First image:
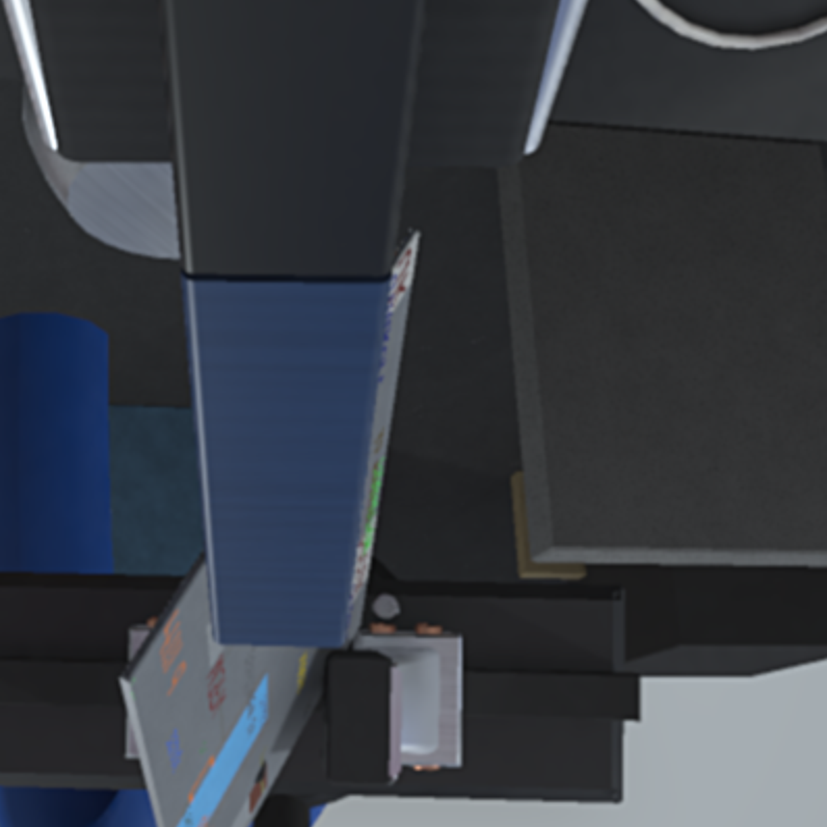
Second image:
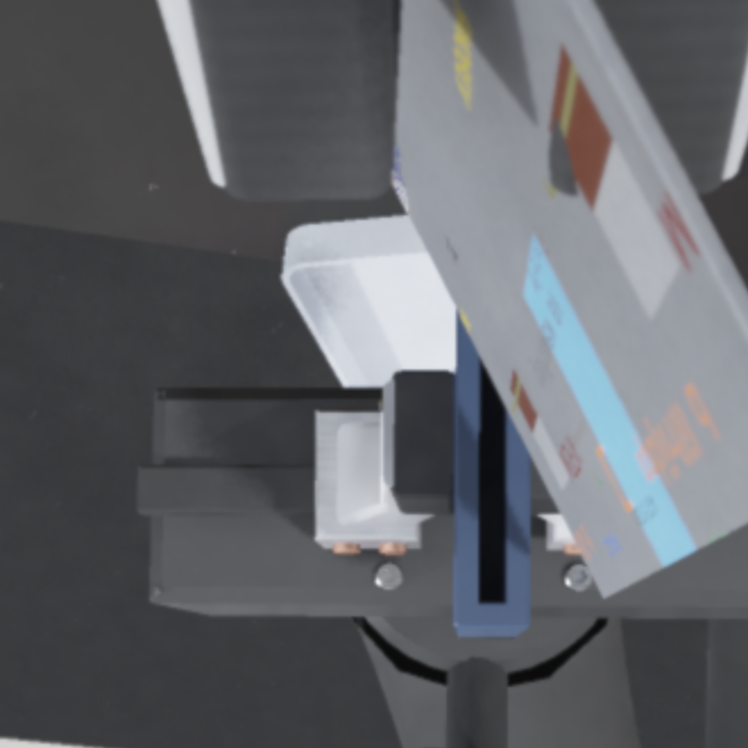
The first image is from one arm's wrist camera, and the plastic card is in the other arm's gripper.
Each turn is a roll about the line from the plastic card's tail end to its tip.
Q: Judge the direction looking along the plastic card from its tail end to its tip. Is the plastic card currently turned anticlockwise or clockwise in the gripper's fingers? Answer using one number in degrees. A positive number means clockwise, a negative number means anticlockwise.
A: -26.7
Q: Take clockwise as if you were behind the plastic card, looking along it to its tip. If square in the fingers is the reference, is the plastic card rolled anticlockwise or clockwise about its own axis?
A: anticlockwise
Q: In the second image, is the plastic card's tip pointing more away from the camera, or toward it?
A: away
